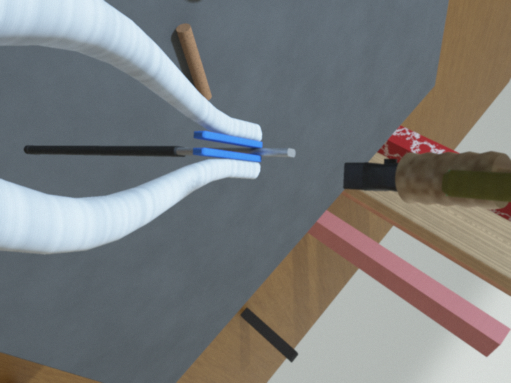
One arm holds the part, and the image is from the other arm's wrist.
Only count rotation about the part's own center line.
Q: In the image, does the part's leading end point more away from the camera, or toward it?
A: away
